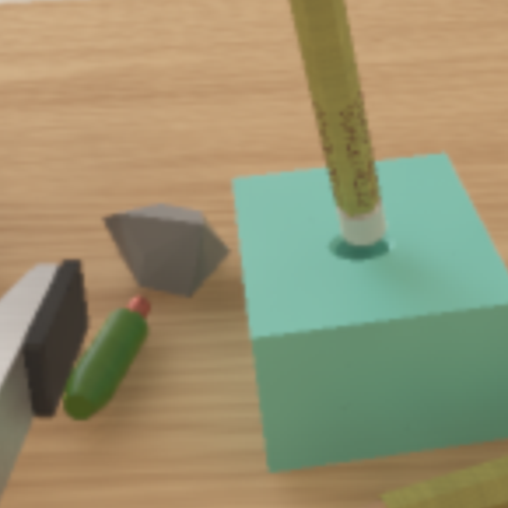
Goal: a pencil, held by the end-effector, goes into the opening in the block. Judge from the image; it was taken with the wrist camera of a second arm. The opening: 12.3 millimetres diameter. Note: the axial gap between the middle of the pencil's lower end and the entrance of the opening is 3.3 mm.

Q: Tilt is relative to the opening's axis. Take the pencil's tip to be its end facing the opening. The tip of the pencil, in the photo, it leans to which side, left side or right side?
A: right

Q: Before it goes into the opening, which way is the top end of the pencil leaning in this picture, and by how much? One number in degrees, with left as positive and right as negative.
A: 5.0°

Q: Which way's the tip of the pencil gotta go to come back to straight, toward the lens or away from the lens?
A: Toward

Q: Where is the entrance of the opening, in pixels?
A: [361, 244]

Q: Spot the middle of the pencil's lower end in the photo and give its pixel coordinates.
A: [364, 231]

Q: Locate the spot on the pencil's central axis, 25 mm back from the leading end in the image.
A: [347, 149]

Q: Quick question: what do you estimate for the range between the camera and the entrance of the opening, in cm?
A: 27.0 cm

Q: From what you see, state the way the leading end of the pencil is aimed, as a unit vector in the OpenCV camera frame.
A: [0.13, 0.66, 0.74]

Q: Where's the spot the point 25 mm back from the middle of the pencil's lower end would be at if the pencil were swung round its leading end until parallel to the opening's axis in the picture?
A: [356, 124]

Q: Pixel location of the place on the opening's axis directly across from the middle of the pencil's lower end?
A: [360, 231]

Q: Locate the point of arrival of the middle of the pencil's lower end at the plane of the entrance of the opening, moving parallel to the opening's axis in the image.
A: [365, 244]
